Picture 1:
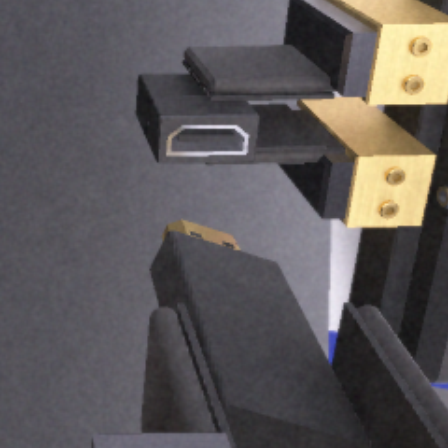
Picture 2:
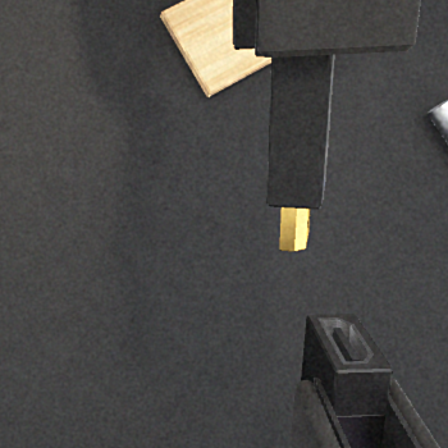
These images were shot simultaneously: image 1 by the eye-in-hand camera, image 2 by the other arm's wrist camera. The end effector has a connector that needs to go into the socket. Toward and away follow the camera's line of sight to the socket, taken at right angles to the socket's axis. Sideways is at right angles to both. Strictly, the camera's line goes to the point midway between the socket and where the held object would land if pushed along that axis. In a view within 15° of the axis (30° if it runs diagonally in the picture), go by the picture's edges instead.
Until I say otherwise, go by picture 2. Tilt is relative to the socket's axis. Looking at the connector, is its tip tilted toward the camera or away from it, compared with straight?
toward
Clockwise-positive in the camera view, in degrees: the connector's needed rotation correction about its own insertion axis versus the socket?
-18.9°
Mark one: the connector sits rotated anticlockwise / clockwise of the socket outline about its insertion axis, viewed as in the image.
clockwise
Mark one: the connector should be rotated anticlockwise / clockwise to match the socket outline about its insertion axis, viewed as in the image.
anticlockwise
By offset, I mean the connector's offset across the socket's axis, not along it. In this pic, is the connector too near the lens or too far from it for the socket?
Too far
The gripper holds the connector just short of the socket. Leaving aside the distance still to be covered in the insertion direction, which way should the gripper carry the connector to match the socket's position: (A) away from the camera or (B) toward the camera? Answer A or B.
B
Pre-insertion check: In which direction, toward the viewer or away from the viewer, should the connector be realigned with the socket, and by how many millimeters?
Toward the viewer, 2 mm
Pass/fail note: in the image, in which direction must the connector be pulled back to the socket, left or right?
Right
